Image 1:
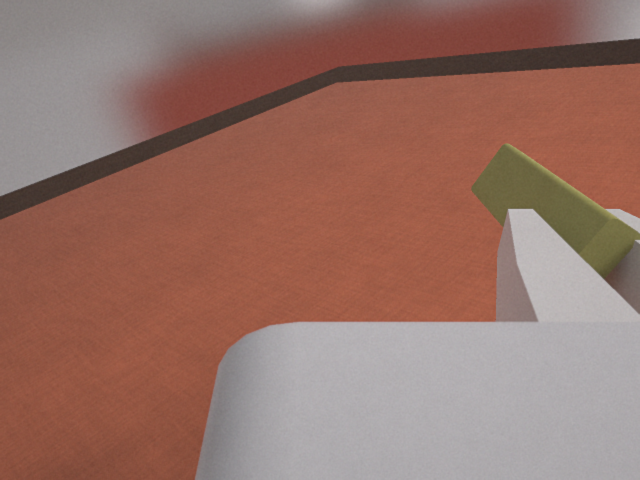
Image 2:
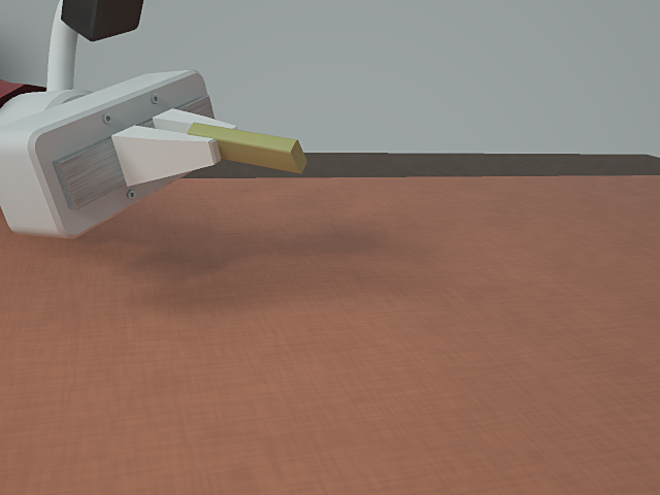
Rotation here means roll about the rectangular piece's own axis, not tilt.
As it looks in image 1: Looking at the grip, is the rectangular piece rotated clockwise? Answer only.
yes
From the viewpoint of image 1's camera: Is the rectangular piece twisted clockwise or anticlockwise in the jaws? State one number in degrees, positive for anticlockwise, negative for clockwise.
-30.2
